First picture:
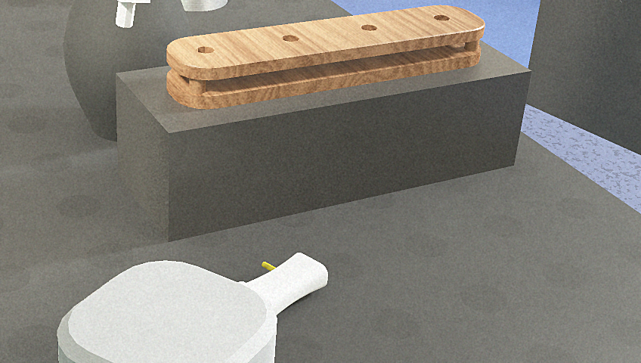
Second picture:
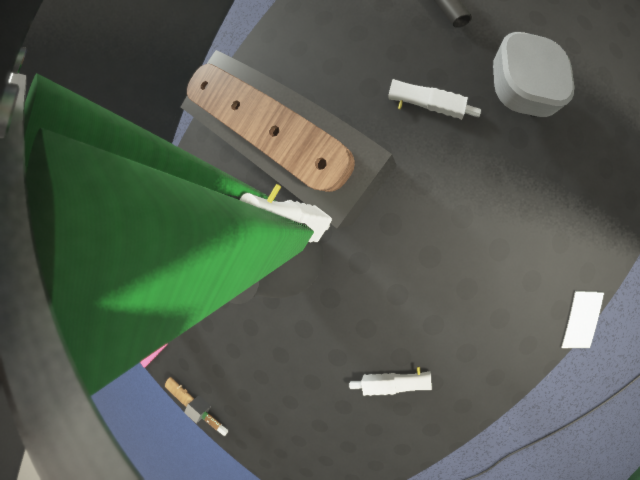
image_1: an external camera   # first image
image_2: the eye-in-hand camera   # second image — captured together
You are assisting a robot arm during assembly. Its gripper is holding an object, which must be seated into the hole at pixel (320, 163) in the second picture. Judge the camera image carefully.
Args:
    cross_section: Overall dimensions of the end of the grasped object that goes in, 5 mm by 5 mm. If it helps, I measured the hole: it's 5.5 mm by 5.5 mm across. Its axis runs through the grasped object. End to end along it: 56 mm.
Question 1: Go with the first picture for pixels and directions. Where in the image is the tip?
[123, 25]
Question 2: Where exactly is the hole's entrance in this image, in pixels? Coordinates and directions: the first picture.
[205, 49]
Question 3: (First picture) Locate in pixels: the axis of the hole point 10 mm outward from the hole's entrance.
[205, 19]
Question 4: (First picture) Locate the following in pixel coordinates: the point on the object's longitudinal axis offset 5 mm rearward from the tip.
[126, 10]
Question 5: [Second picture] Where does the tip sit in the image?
[324, 224]
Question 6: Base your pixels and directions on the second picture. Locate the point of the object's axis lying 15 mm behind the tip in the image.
[309, 223]
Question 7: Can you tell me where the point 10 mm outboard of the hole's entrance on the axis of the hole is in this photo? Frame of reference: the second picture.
[313, 160]
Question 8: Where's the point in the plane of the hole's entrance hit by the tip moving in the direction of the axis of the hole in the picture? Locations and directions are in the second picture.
[326, 224]
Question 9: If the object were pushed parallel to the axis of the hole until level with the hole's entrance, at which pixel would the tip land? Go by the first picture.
[124, 33]
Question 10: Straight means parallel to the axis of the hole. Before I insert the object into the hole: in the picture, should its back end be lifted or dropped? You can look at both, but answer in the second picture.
Dropped
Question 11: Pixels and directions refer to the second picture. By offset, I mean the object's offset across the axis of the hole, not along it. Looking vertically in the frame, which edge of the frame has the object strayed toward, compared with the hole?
The bottom edge
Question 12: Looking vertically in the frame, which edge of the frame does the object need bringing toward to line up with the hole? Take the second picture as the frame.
The top edge
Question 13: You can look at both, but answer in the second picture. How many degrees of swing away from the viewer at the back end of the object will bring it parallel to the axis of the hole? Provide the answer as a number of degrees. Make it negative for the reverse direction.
-8.0
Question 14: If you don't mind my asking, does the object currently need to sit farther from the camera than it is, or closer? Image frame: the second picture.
farther
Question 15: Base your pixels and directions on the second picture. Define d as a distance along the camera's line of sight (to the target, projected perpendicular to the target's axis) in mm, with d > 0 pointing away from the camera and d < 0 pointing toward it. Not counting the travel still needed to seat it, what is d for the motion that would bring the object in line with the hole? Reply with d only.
7
